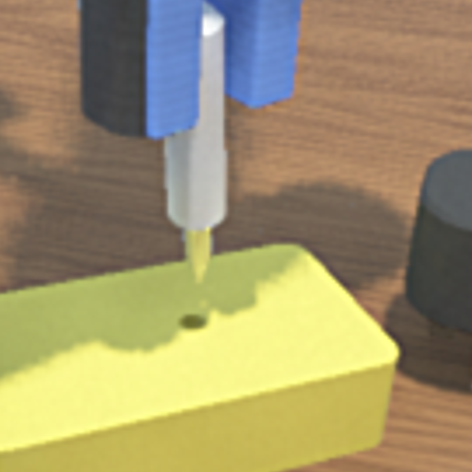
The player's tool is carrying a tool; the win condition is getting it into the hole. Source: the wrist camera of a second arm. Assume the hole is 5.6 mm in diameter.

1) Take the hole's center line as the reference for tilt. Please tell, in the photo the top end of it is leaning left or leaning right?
left
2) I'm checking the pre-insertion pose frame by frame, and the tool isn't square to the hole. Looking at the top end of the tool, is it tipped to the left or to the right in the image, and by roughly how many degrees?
To the left, about 3°
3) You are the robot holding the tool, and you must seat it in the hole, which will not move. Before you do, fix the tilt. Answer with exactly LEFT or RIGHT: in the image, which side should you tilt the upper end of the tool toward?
RIGHT
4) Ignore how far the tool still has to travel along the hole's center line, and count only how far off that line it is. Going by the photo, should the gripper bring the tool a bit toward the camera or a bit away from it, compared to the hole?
A bit away from the camera, 5 mm.
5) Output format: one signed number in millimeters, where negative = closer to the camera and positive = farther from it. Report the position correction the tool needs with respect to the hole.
5
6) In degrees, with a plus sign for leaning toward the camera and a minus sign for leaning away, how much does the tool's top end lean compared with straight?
+7°
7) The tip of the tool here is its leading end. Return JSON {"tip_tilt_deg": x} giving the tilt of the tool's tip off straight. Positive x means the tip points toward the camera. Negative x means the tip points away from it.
{"tip_tilt_deg": -7}
